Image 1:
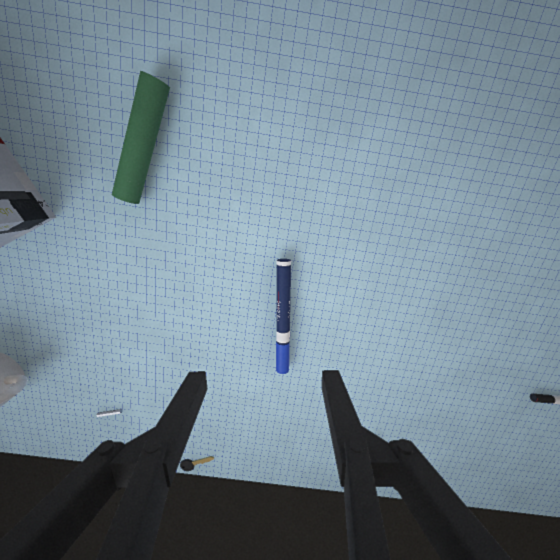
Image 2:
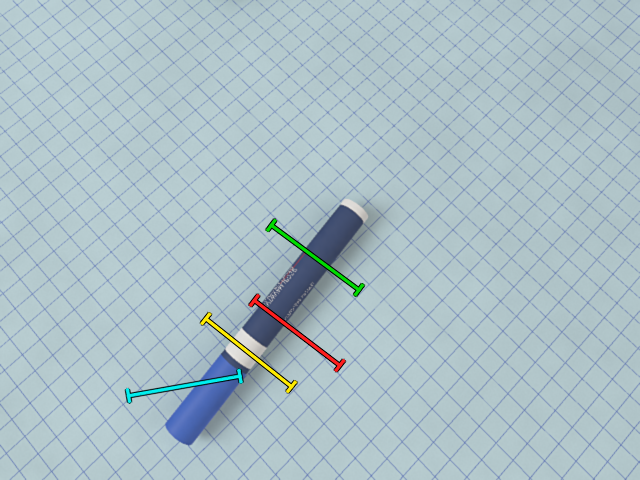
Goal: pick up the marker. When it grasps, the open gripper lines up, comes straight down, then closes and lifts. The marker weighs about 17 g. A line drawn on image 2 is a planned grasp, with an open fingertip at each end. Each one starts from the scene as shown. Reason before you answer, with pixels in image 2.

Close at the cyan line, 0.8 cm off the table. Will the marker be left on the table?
Open fingertips: [128, 395] and [239, 376]
Way in: a finger hits the marker at [236, 366].
Answer: Yes.

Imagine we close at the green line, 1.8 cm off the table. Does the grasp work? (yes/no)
Open fingertips: [271, 225] and [358, 289]
Way in: clear.
Between the pads: nothing. They close 0.2 cm short of it.
Answer: no
